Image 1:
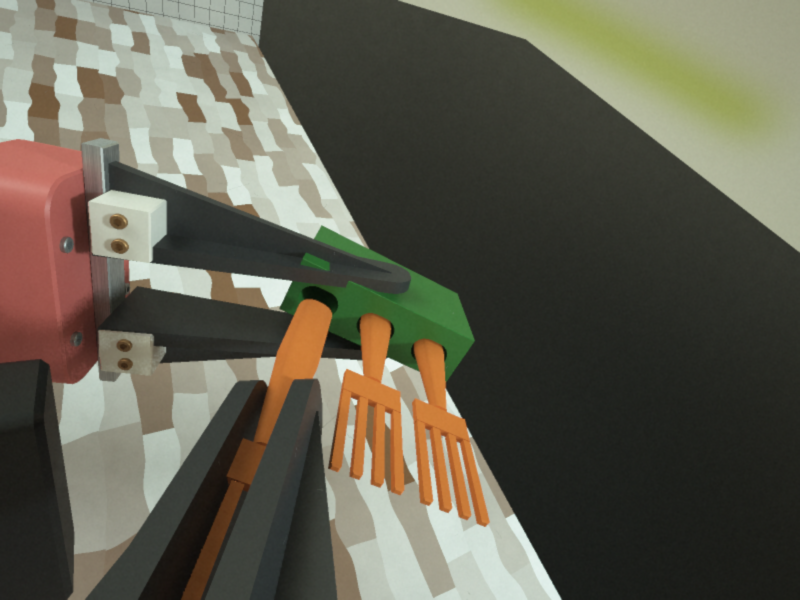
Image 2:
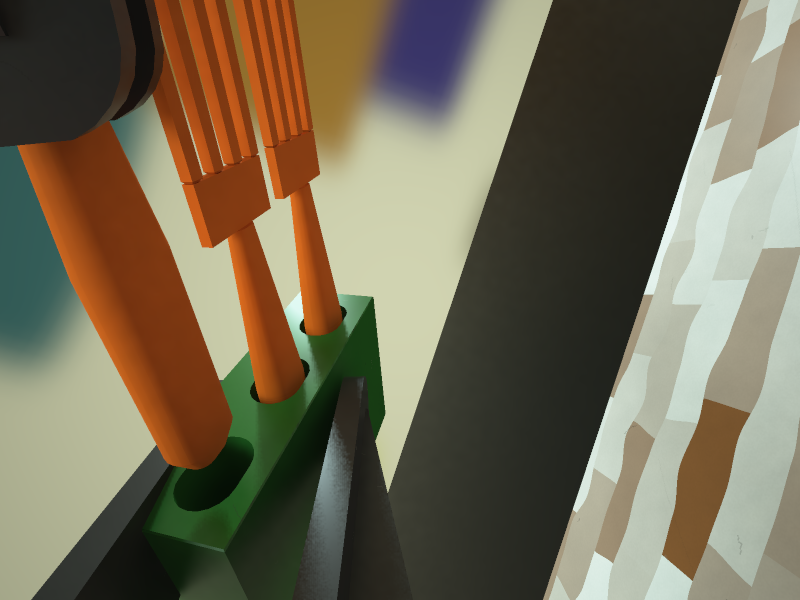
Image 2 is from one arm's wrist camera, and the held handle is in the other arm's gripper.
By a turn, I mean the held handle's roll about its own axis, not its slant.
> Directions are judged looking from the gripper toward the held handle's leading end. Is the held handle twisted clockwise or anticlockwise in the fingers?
clockwise
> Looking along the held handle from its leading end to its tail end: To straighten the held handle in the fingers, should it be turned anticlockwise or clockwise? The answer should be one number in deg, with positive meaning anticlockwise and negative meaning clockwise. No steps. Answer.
-29
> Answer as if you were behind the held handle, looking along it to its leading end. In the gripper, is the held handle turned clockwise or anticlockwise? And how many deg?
29° clockwise
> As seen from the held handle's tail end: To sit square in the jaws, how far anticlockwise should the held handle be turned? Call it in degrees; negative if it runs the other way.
29
